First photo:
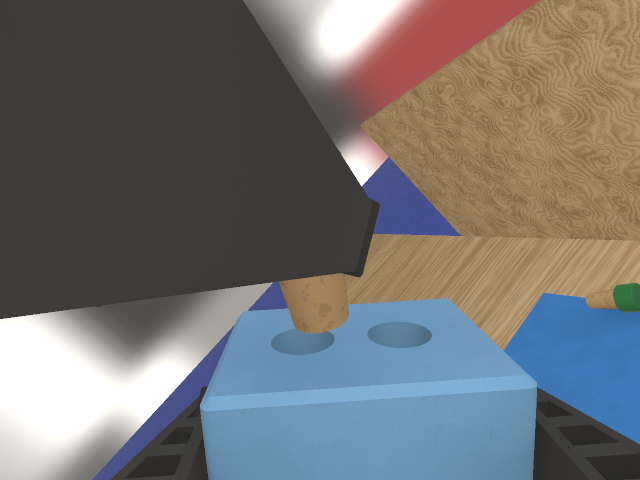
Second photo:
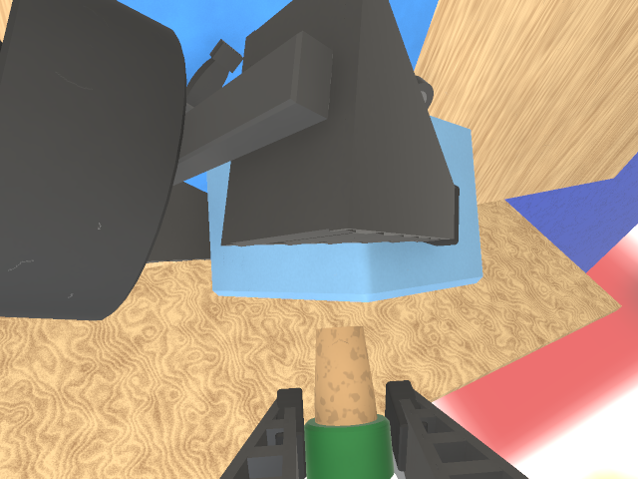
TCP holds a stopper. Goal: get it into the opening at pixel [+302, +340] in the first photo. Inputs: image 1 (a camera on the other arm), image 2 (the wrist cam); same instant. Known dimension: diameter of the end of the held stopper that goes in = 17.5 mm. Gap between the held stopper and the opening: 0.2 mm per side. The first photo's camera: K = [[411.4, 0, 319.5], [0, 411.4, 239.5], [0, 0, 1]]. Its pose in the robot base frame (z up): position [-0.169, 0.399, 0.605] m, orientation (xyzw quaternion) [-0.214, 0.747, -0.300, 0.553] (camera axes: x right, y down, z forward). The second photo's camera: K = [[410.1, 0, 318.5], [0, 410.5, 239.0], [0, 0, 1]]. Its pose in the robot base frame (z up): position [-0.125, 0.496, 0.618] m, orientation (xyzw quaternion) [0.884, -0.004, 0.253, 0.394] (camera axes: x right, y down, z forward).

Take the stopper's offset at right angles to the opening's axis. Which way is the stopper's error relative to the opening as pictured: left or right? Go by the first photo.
Right

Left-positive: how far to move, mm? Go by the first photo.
5.3 mm

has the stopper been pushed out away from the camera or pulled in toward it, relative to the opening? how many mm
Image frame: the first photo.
pulled in toward the camera, 10.4 mm

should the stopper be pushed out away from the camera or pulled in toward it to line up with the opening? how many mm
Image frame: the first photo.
pushed out away from the camera, 10.4 mm
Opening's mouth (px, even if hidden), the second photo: x=373, y=290
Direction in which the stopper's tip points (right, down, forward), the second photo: [-0.06, -0.97, 0.25]
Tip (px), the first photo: x=321, y=317
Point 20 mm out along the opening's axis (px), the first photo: x=298, y=271
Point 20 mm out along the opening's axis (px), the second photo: x=377, y=355

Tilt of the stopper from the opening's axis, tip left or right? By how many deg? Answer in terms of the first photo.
Right, 8.4°

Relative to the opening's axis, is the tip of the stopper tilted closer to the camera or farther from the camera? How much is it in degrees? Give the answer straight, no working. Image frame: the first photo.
Farther, 7.6°

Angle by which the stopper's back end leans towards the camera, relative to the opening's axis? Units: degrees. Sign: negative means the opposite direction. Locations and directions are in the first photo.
+7.6
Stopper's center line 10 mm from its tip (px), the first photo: x=313, y=282
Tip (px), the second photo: x=339, y=327
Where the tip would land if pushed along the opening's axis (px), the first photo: x=323, y=355
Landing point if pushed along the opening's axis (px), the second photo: x=337, y=293
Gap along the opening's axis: 10.3 mm
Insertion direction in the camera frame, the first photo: [0.05, 0.98, 0.19]
